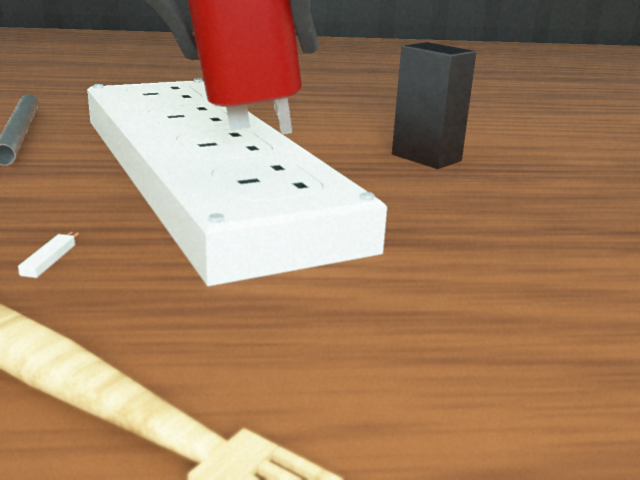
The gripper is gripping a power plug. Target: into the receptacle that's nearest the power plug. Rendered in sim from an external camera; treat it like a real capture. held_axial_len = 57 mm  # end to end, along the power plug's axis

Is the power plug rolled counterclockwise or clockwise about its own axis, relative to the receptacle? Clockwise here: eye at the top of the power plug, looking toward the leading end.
Clockwise
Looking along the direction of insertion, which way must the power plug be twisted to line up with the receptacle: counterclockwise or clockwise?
counterclockwise
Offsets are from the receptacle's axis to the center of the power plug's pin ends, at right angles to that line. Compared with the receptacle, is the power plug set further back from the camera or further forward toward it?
Further back
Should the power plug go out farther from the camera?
No
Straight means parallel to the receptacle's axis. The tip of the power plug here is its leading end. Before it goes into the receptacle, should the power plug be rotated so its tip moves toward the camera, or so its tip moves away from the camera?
It should be rotated so its tip moves toward the camera.
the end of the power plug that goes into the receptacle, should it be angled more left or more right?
left
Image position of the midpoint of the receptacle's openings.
(266, 179)
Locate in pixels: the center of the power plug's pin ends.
(259, 125)
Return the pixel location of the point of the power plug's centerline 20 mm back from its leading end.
(251, 75)
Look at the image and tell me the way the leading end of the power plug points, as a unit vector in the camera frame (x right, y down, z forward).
[0.11, 0.86, 0.50]
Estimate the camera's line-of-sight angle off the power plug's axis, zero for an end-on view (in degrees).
70°
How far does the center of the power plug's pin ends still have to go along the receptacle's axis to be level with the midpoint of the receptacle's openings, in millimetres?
19.4 mm
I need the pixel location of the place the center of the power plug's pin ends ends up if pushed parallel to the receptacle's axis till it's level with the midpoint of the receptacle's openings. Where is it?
(258, 171)
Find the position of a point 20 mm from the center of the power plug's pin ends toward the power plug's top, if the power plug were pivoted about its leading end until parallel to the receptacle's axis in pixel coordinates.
(259, 73)
